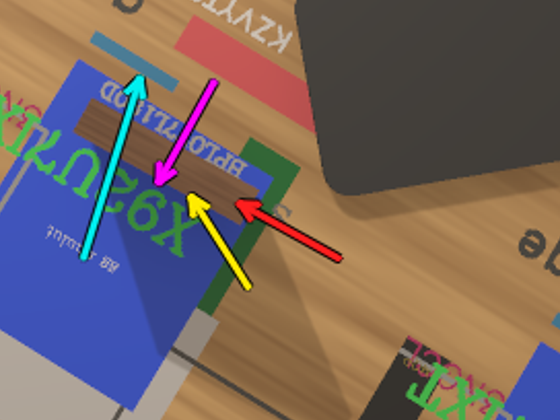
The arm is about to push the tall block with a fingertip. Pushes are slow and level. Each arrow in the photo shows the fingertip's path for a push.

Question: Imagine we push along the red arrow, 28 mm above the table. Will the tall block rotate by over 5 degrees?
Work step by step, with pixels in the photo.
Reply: The push goes from (338, 258) to (240, 203).
In the photo, it goes mostly left.
The center of mass is at (169, 164).
The push's line passes through the center of mass.
Pushing left, through the center of mass, slides it with almost no turn.
Answer: No
